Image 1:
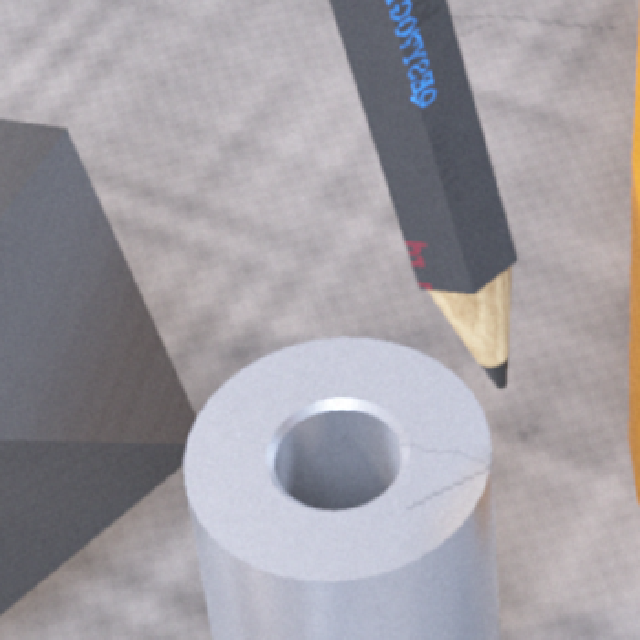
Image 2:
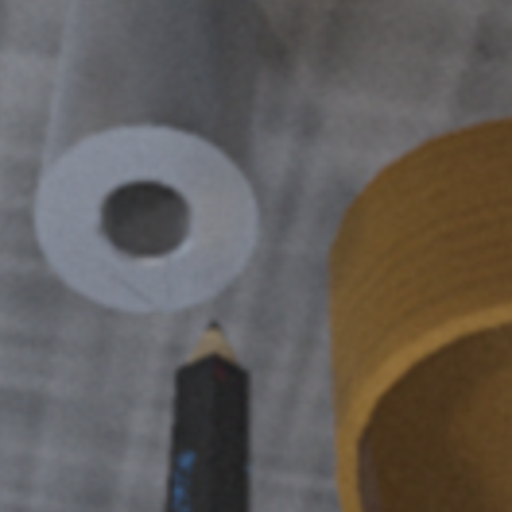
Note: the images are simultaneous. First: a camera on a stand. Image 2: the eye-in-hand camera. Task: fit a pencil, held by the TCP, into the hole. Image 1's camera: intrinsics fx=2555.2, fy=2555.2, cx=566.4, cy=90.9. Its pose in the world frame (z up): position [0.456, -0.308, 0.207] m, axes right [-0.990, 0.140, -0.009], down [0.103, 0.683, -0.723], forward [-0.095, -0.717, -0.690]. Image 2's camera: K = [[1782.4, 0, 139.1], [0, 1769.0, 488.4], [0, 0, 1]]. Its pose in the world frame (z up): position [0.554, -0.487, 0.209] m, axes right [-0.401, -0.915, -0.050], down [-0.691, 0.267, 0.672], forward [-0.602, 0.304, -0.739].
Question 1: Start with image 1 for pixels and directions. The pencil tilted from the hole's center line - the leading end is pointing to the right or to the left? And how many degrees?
Right, 9 deg

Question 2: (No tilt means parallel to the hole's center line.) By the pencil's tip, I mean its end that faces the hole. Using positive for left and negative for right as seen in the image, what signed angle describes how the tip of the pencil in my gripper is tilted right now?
-9°

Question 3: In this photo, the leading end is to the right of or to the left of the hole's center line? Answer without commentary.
Right

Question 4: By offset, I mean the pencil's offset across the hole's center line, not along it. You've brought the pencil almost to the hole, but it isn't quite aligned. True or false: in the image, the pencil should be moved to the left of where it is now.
True

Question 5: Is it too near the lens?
No

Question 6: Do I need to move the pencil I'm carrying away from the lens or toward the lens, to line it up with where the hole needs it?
I need to move it toward the lens.

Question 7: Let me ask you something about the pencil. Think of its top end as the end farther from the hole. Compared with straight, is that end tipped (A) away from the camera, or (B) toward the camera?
A

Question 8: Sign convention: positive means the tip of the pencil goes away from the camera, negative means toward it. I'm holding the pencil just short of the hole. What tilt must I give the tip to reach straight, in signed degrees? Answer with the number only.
4
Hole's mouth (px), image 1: [338, 454]
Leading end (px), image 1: [501, 385]
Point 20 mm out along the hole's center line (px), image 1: [318, 285]
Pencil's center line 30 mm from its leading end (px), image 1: [420, 108]
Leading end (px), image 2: [214, 325]
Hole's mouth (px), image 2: [146, 223]
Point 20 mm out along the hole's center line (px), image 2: [136, 333]
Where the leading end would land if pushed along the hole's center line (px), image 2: [214, 308]
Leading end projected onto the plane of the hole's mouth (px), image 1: [502, 409]

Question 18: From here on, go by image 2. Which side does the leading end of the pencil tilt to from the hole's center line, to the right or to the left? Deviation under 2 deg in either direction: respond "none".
none
